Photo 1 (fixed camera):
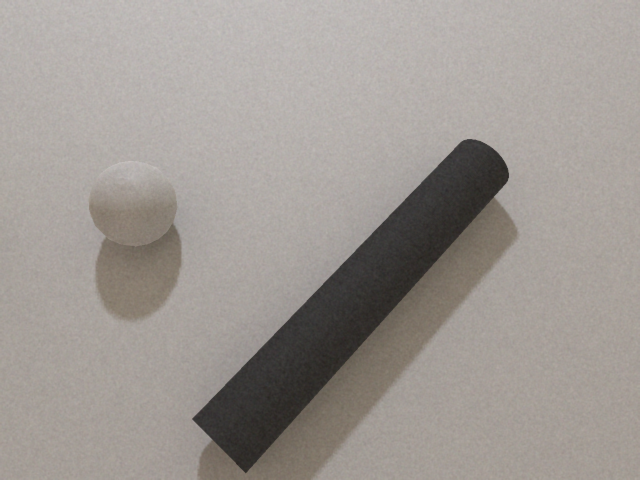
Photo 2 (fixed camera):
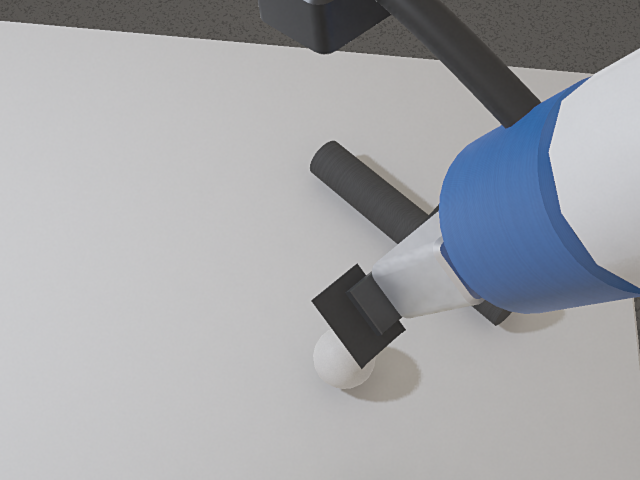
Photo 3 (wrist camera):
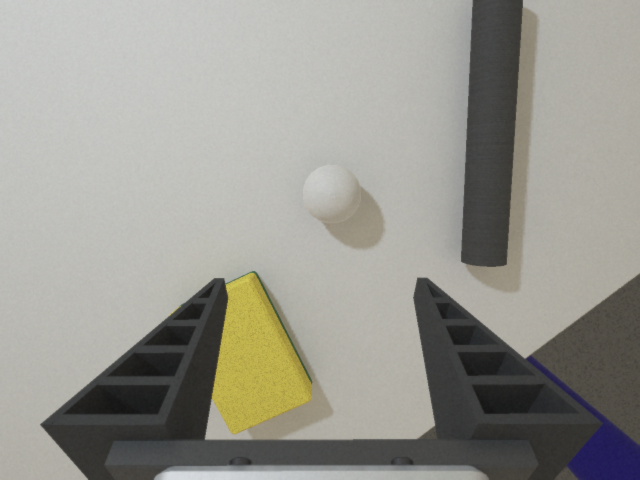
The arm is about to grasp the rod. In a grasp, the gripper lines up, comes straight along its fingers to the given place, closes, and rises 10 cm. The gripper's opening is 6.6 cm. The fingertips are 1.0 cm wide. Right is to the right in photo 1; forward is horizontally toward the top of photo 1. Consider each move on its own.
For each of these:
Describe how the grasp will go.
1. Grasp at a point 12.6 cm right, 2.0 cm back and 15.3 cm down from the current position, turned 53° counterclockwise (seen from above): A finger hits the rod on the way in.
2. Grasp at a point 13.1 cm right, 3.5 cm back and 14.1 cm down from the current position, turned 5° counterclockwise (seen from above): It slips out of the fingers as they lift.
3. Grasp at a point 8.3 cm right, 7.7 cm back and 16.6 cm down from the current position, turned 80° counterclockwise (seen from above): A finger hits the rod on the way in.
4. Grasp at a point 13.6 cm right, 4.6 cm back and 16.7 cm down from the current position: It's held firmly, and lifts cleanly.
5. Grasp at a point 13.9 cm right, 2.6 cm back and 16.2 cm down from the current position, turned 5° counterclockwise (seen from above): It's held firmly, and lifts cleanly.
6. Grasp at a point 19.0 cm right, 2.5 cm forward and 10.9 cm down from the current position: The fingers miss it, and close on air.
